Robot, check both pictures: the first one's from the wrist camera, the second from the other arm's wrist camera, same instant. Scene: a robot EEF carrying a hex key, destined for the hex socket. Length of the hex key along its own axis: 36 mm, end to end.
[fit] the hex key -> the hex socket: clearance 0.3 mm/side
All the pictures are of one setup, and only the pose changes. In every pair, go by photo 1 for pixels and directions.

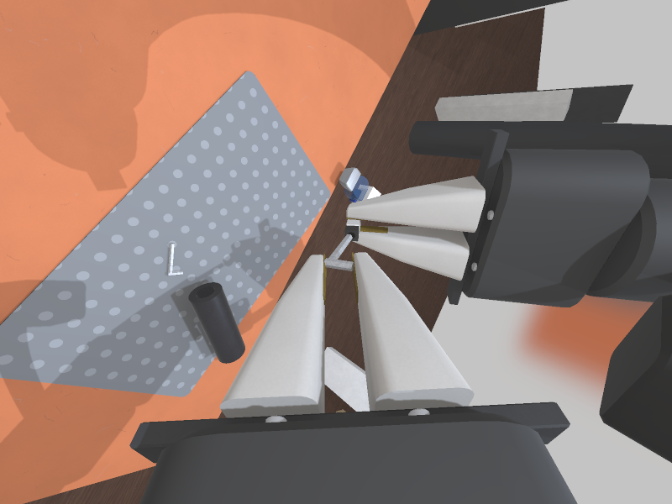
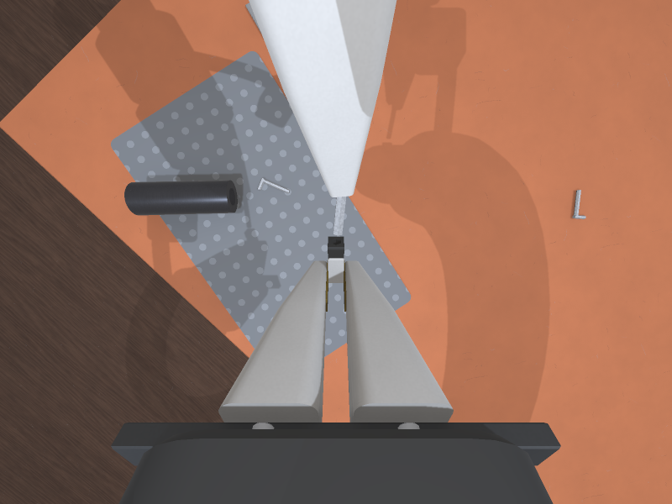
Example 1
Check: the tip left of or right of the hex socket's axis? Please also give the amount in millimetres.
Left, 1.2 mm

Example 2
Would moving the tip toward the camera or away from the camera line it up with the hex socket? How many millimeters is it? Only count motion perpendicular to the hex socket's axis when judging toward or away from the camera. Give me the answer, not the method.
Away, 0.5 mm

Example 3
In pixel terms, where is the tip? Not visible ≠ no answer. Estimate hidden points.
[349, 237]

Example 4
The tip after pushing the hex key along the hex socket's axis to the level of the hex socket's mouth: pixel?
[349, 234]

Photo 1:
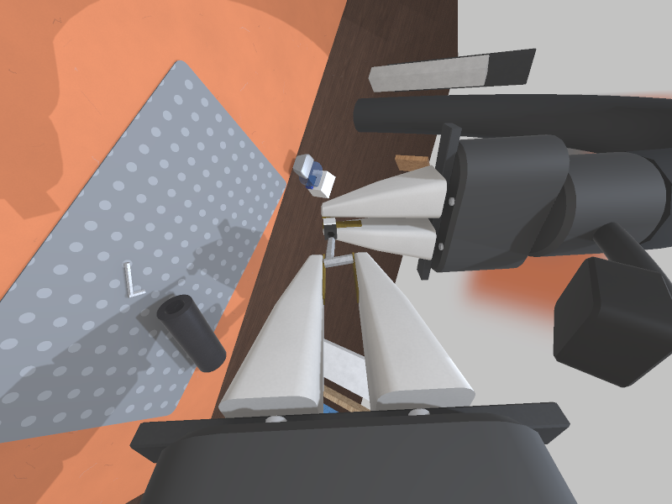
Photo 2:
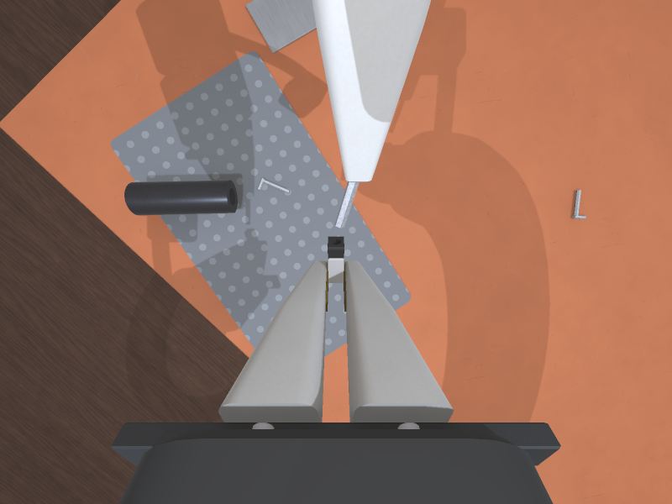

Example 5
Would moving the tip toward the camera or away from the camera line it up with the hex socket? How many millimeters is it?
Away, 1.4 mm

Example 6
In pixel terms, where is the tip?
[331, 240]

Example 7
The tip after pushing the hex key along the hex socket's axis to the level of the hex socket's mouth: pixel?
[330, 232]

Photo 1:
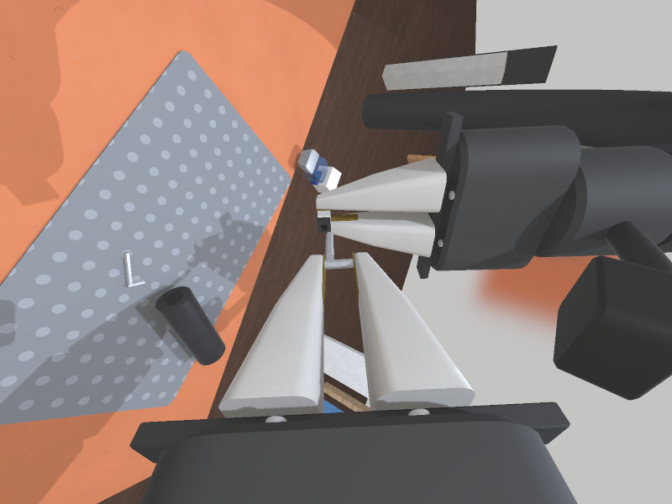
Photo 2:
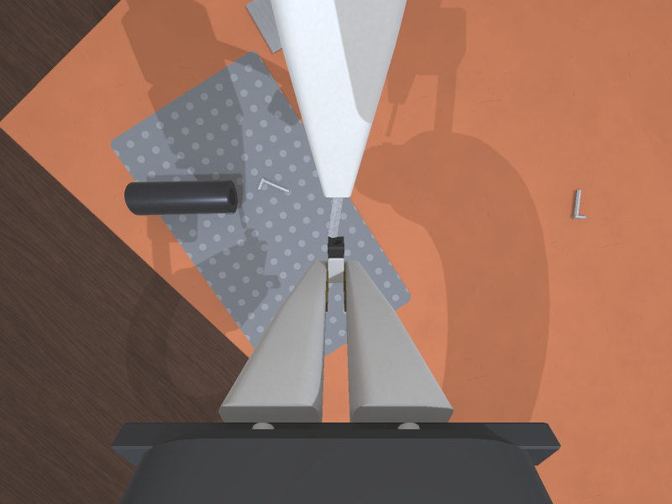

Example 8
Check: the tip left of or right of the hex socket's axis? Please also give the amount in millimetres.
Right, 3.4 mm

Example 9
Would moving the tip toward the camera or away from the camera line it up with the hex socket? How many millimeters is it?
Toward, 1.3 mm

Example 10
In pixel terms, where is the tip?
[329, 234]

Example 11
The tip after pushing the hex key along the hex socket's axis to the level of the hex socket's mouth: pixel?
[329, 229]
